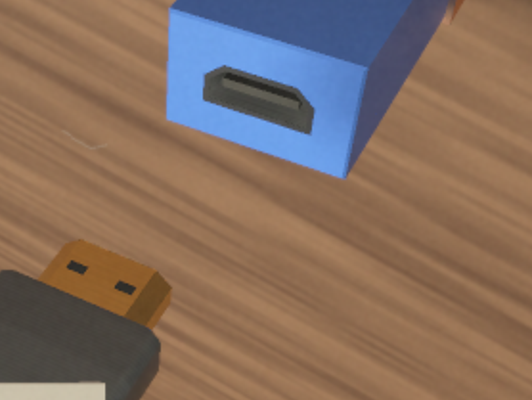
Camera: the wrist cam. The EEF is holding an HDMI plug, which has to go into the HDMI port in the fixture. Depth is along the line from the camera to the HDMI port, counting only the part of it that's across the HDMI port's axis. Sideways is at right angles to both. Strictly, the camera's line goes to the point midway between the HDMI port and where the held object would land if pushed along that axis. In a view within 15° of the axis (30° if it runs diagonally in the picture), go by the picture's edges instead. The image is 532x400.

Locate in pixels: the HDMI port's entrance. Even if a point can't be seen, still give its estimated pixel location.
[258, 97]
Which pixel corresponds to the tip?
[118, 266]
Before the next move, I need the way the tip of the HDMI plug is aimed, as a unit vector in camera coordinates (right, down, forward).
[0.48, -0.72, 0.50]
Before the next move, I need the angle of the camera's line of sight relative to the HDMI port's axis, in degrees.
42 deg
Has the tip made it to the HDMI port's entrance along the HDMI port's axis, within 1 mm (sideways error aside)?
no
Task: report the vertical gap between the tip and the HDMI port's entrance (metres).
0.0383 m
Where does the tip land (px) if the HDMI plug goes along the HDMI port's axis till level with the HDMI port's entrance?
[255, 80]
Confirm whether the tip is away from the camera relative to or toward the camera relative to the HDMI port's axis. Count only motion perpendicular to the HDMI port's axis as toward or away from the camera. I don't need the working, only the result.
toward
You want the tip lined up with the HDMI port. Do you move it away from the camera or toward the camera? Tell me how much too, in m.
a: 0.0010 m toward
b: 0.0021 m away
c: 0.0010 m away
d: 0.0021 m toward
b
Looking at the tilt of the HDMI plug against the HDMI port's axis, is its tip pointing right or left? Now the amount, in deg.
0 deg
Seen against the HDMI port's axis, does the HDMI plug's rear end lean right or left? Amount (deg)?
0 deg
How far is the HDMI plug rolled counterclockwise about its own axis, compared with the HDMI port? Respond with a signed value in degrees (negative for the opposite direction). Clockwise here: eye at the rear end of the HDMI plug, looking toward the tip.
-2
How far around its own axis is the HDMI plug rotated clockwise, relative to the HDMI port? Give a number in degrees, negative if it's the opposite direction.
+2
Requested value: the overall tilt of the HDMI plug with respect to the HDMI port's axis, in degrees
0 deg
